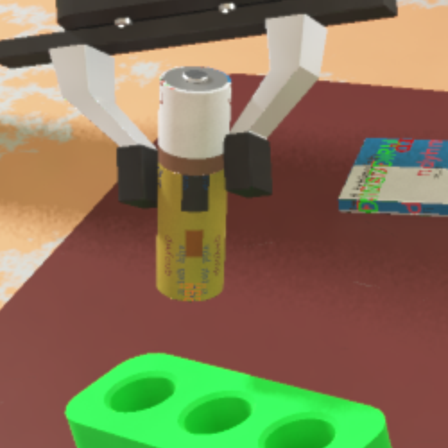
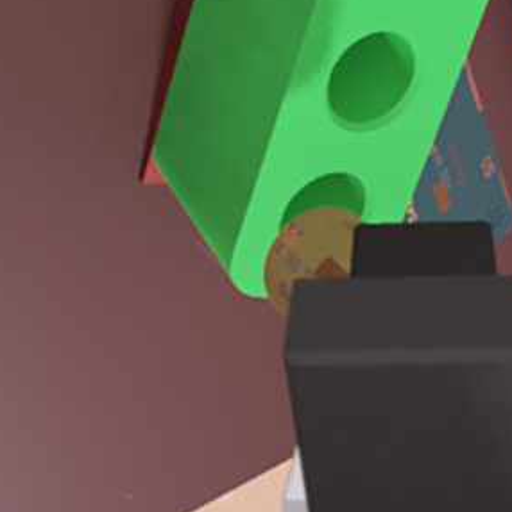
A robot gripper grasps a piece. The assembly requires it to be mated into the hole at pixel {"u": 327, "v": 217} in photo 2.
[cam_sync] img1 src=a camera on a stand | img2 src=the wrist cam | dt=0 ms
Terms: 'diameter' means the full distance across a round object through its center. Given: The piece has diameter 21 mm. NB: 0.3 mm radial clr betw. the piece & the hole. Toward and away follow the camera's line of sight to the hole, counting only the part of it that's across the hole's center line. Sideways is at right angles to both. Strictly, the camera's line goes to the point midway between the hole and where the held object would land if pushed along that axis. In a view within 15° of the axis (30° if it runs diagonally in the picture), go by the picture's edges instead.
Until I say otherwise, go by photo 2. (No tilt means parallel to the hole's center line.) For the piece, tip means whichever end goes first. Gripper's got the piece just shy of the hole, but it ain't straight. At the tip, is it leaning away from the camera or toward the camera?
Away

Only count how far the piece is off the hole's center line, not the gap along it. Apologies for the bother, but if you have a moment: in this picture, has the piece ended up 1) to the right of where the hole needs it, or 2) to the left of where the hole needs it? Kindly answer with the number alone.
2

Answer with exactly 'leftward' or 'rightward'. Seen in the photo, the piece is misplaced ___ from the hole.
leftward

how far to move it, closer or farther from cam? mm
farther, 23.8 mm

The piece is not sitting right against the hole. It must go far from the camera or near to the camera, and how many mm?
Far from the camera, by 23.8 mm.
